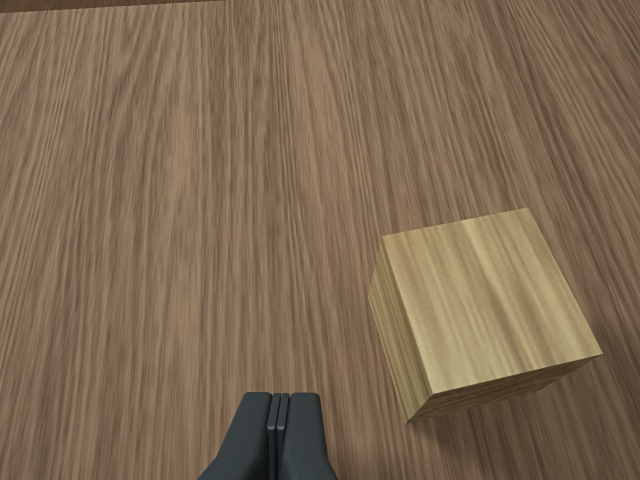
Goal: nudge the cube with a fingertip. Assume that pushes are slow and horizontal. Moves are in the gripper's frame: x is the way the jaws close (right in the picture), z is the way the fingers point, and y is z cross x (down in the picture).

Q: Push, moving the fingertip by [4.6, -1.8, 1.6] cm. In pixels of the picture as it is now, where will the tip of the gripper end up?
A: [447, 334]

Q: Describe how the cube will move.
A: It slides along with almost no turn.
